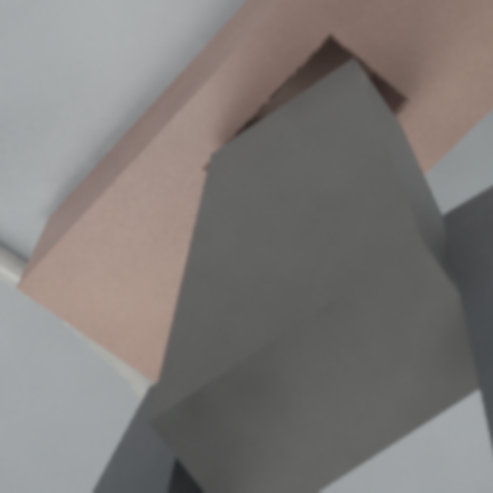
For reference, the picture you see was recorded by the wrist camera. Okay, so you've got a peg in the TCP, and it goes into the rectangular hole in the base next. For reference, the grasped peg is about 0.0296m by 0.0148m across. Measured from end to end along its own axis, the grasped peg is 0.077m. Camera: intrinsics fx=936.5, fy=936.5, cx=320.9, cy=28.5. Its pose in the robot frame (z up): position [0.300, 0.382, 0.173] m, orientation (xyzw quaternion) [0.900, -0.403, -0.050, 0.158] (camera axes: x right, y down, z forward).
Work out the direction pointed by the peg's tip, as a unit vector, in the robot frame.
[-0.12, -0.10, -0.99]
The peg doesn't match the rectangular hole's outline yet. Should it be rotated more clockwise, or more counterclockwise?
It should be rotated more counterclockwise.
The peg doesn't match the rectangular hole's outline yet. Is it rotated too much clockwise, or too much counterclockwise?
It's rotated too much clockwise.
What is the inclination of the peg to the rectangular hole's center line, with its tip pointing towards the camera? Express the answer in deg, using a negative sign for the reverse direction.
-9
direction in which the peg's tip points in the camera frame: [-0.04, -0.18, 0.98]
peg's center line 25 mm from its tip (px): (311, 191)
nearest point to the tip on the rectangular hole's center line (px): (305, 141)
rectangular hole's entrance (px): (305, 135)
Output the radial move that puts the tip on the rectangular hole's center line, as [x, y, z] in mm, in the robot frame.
[-0.2, 0.0, 0.0]
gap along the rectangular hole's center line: 2.4 mm
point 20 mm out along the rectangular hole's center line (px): (308, 191)
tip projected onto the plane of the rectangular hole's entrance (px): (306, 134)
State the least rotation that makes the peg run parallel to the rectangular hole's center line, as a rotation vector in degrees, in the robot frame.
[6, -7, 0]
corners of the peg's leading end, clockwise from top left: (210, 154), (354, 57), (402, 126), (260, 221)
